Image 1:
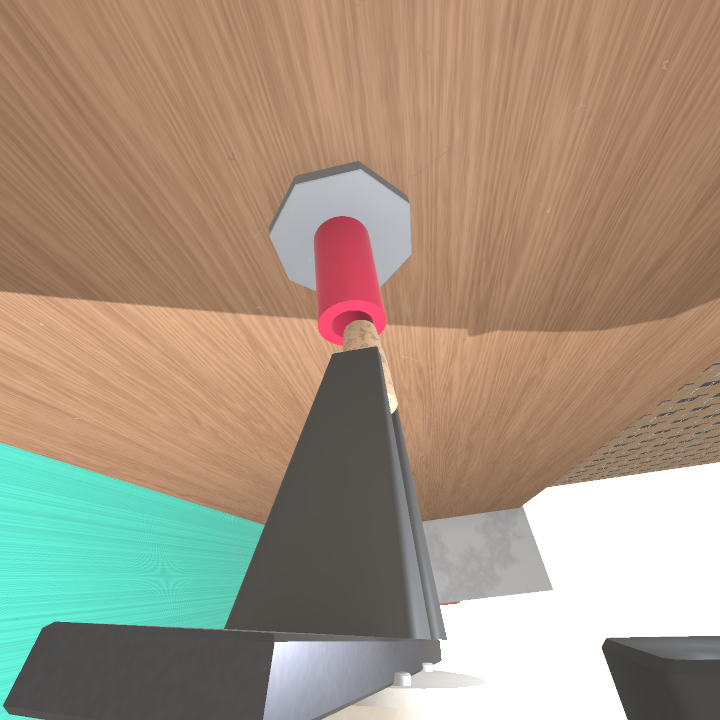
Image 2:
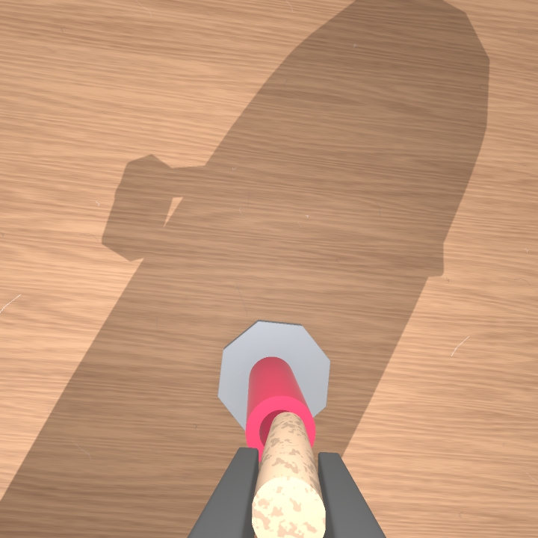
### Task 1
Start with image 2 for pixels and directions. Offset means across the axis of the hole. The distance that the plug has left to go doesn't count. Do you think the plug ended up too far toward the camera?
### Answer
Yes

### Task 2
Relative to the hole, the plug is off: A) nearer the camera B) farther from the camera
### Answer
A

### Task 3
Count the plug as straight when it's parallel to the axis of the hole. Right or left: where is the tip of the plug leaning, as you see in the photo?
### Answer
right

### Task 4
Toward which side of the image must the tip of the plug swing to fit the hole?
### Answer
Left

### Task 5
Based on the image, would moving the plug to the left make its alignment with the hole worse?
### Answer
No

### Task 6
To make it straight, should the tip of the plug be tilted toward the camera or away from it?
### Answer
The tip should be tilted 3° toward the camera.

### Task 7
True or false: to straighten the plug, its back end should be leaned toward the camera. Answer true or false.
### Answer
false
